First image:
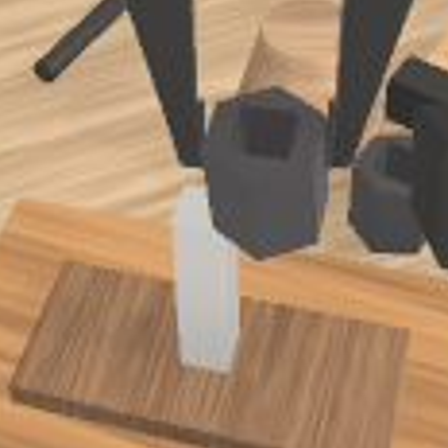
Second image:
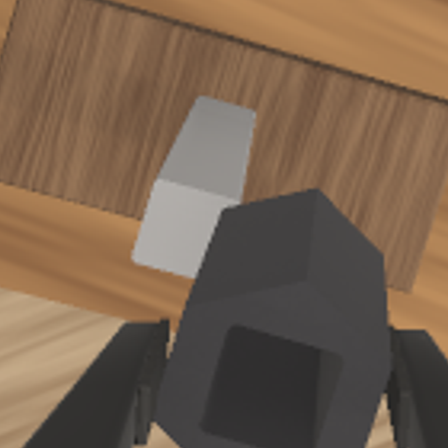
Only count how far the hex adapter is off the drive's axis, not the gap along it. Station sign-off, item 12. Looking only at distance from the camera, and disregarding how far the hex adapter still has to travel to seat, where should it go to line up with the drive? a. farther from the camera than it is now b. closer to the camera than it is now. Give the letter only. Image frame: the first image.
a
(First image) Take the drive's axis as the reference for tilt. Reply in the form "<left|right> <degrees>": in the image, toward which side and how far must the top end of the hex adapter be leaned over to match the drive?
right 4
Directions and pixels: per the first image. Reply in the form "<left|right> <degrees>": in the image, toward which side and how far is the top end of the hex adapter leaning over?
left 4
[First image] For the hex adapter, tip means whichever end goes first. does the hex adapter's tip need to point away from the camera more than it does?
no
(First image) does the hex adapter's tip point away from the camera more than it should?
yes
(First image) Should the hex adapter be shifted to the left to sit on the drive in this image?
Yes
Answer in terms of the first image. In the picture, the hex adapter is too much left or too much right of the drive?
Too much right
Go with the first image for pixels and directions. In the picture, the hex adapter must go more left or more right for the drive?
More left
